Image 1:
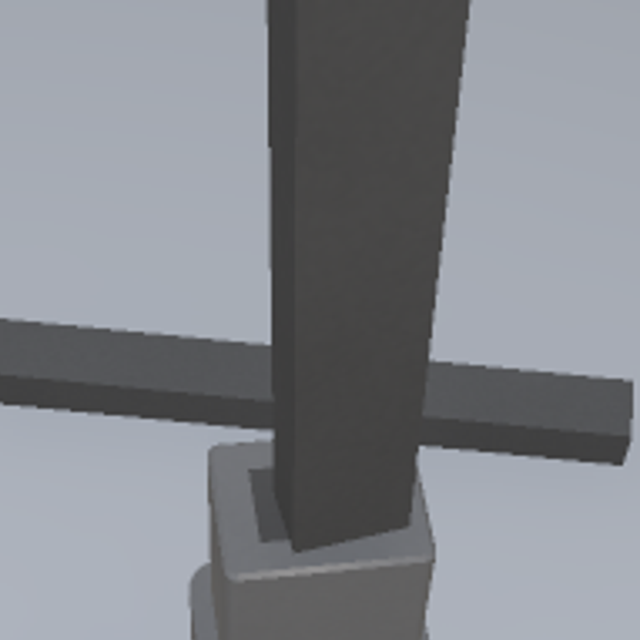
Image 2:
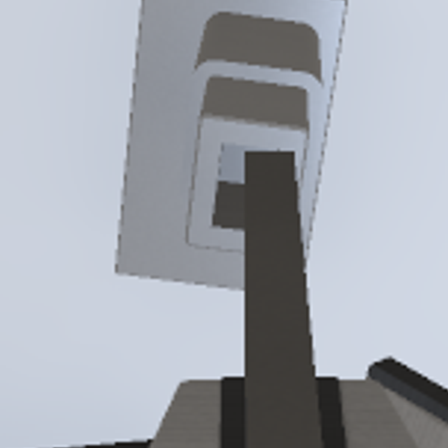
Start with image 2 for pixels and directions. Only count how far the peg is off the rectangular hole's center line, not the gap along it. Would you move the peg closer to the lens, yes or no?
No
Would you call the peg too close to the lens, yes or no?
Yes
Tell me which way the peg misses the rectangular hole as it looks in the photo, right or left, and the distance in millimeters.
Right, 3 millimeters
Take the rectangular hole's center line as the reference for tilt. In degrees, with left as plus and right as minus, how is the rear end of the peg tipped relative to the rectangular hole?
-2°
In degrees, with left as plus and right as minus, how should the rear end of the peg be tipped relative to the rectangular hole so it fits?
+2°
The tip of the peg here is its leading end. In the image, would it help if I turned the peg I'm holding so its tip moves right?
Yes
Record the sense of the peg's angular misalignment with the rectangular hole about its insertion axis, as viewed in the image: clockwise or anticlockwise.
anticlockwise
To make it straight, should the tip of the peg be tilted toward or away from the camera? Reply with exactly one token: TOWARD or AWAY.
AWAY
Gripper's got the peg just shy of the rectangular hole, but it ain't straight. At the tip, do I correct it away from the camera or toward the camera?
Away
